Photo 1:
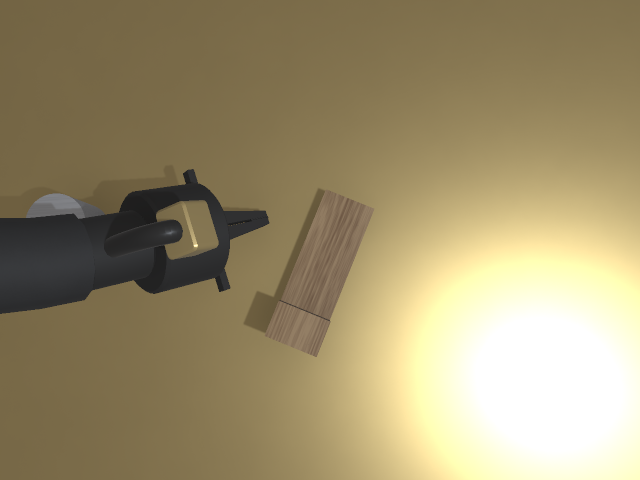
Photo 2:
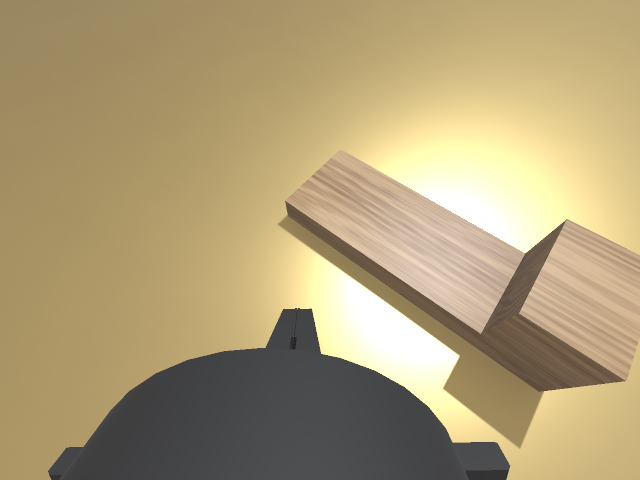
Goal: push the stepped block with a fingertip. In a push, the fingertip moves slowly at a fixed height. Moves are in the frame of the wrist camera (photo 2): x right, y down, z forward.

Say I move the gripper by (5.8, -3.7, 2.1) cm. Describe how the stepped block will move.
It slides, and turns clockwise by about 15° (seen from above).

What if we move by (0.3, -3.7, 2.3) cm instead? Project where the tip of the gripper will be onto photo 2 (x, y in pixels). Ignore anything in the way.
(307, 226)

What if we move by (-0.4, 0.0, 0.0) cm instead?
(288, 318)
